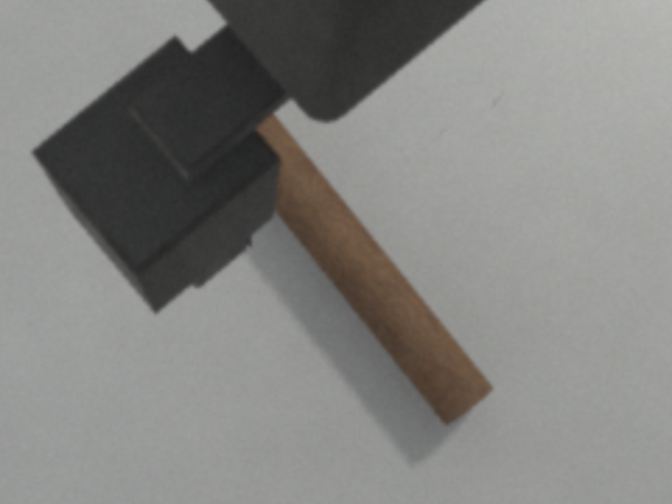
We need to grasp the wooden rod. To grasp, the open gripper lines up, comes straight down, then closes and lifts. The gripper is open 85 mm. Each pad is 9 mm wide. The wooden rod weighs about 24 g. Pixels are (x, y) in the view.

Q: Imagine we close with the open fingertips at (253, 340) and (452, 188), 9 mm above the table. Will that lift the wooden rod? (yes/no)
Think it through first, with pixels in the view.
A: Way in: clear.
The fingers overlap it by 12 mm from their tips.
Width at the pads: 19 mm
Once gripped, the pads press on it head-on.
Weight: about 24 g
Center of mass: (354, 262), 0 mm horizontally from the middle of where it's gripped
The pads can hold that.
Answer: yes
